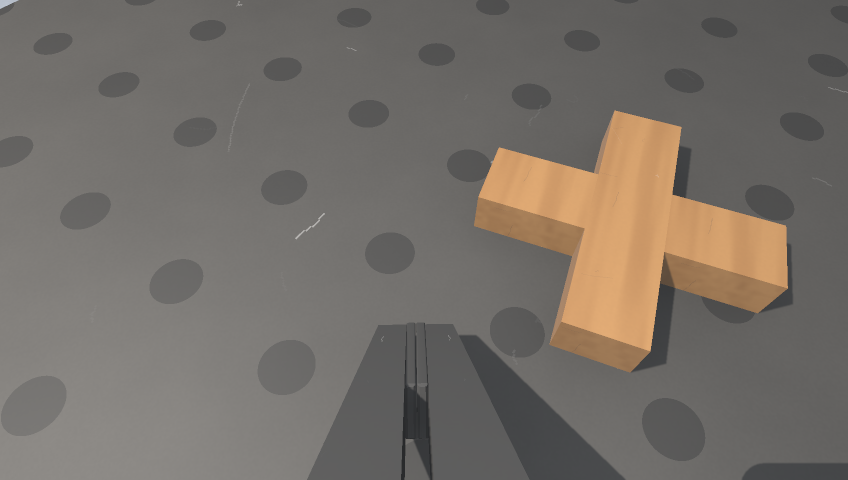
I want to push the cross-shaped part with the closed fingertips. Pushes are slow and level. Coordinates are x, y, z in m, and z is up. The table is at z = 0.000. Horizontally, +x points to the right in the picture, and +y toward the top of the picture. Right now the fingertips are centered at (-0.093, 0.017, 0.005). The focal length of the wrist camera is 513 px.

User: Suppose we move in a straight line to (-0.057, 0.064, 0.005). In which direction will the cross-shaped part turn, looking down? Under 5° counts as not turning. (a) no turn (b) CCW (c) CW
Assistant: c

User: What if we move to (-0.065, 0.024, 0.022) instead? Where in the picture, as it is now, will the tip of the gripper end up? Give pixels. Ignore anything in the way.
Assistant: (540, 288)
